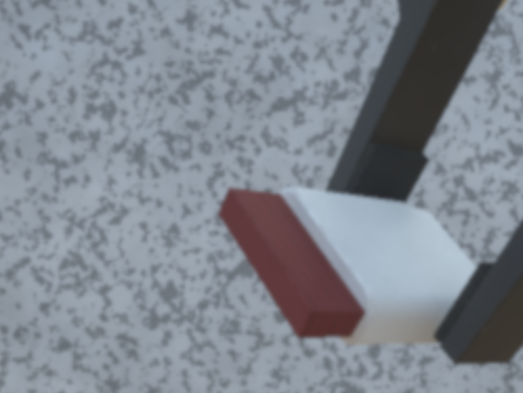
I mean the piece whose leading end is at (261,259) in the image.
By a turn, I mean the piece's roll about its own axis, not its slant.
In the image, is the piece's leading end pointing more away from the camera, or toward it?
Toward

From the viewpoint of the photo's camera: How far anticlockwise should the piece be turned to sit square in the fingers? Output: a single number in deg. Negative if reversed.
2.5
